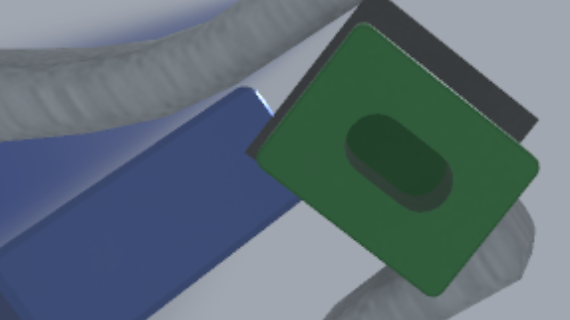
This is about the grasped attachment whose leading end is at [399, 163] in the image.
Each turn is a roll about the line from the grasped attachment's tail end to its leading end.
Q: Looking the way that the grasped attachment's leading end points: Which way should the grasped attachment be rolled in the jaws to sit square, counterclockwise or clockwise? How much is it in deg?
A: 19° counterclockwise
